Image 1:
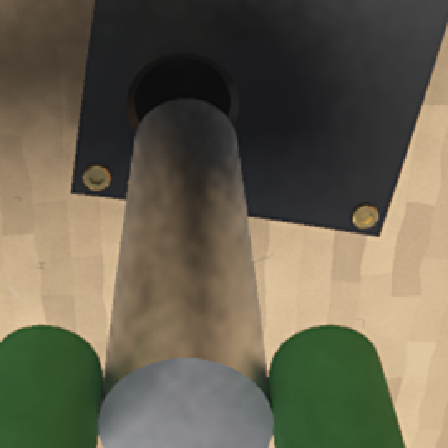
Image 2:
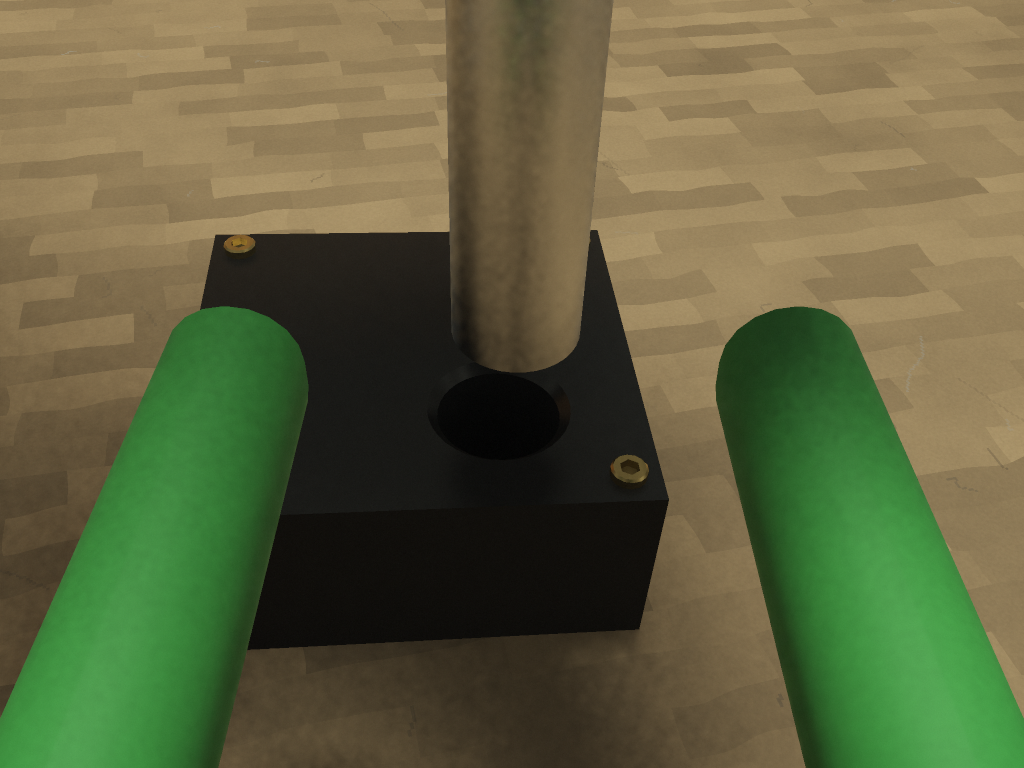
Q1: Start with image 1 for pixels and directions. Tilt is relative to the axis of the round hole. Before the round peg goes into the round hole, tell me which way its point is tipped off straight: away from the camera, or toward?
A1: Away
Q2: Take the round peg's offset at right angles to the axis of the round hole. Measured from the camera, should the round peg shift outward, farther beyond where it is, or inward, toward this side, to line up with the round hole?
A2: Inward
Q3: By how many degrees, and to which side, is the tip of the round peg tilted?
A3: 2° to the right
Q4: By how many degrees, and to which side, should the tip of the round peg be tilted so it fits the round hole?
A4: 2° to the left
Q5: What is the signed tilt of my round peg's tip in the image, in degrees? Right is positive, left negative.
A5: 2°
